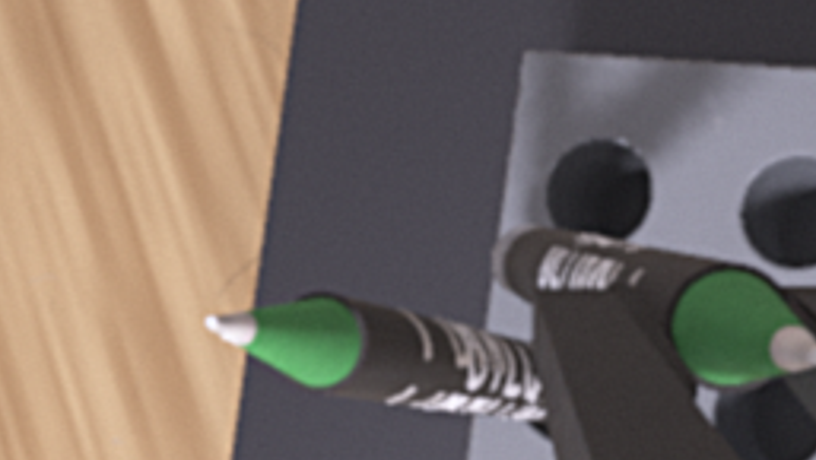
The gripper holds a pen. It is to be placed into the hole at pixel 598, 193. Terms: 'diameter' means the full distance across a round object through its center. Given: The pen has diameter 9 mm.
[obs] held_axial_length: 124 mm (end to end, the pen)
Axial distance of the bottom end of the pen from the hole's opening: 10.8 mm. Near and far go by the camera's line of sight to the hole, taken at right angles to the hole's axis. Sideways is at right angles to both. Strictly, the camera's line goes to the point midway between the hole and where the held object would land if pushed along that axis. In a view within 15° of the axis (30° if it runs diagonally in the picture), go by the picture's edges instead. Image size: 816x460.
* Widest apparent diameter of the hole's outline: 111 px
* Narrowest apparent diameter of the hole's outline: 105 px

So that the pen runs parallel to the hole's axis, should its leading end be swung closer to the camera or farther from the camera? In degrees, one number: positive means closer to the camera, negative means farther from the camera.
27

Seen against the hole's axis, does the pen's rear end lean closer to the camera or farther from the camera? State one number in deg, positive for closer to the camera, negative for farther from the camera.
27
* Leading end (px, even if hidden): (527, 261)
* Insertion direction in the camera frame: [0.42, 0.09, 0.90]
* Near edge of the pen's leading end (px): (553, 273)
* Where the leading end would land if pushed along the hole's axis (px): (553, 271)
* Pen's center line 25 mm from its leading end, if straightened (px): (458, 236)

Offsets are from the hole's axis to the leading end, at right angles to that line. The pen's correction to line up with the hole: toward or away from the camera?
Toward

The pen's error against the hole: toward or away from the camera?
Away
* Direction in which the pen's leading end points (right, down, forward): [0.00, -0.06, 1.00]
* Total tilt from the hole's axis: 27°
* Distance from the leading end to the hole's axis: 11.2 mm
